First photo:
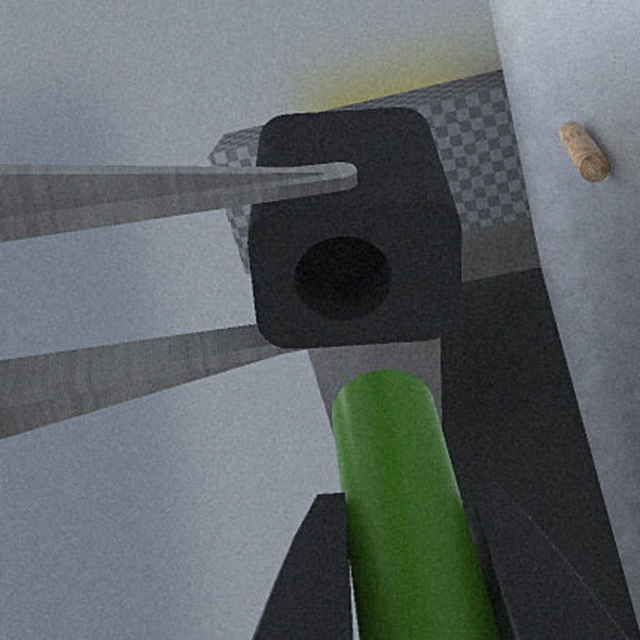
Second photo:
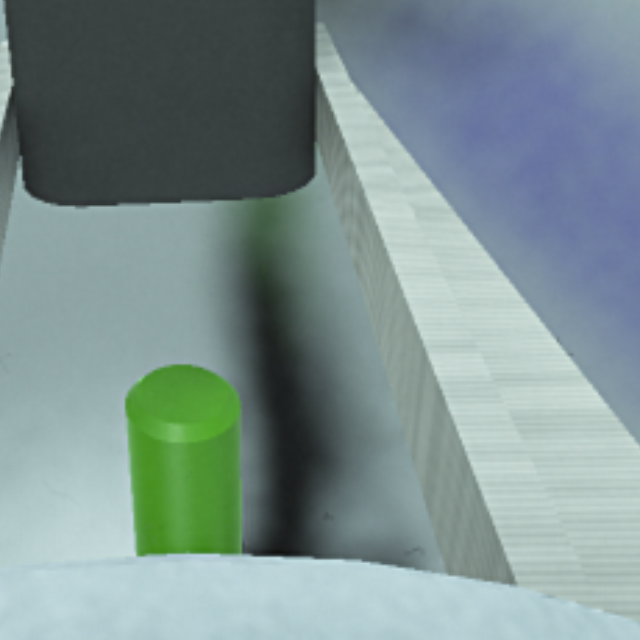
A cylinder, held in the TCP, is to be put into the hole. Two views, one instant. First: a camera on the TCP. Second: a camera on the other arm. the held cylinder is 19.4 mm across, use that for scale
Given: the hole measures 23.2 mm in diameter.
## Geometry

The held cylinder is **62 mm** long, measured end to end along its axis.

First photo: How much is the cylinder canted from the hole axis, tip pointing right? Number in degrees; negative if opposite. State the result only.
-3
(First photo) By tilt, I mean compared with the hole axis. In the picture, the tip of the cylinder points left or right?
left
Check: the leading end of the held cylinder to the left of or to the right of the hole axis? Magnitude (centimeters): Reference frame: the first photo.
0.6 cm right
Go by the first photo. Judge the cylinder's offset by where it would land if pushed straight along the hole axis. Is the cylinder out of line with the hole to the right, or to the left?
right
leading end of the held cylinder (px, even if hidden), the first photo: (381, 404)
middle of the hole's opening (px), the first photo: (343, 279)
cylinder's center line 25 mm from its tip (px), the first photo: (400, 499)
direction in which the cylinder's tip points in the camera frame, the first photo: [-0.09, -0.48, 0.87]
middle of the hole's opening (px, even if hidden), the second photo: (164, 141)
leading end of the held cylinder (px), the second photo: (181, 393)
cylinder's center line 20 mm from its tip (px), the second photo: (185, 485)
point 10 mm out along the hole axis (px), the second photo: (167, 203)
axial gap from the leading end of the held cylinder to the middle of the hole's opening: 4.8 cm
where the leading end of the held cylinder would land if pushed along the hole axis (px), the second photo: (167, 127)
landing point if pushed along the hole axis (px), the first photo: (366, 275)
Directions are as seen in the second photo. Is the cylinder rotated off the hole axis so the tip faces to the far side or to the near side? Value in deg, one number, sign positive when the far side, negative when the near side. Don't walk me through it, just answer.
-3
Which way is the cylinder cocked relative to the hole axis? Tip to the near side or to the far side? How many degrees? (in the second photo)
3° to the near side
